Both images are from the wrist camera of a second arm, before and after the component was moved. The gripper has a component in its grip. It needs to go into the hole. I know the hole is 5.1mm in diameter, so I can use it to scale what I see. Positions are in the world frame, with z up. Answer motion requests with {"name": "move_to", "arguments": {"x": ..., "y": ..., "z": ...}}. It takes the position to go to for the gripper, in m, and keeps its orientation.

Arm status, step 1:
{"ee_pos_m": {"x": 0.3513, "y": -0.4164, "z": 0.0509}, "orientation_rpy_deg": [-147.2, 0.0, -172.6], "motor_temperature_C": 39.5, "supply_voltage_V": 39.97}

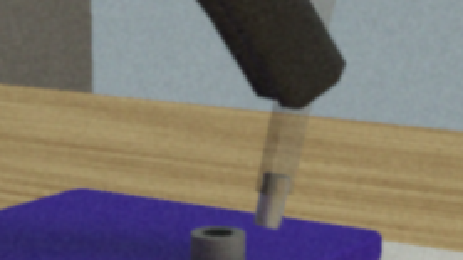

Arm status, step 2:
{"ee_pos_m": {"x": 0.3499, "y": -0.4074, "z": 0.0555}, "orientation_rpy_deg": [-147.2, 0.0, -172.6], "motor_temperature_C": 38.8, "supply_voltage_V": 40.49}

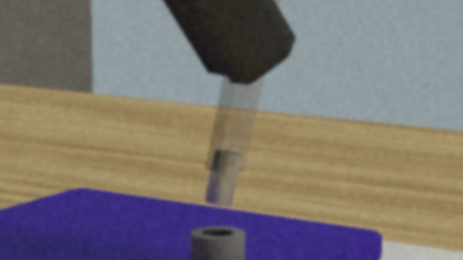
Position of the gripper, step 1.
{"x": 0.3513, "y": -0.4164, "z": 0.0509}

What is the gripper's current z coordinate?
0.0555

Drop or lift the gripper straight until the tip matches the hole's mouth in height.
{"name": "move_to", "arguments": {"x": 0.3499, "y": -0.4074, "z": 0.0503}}
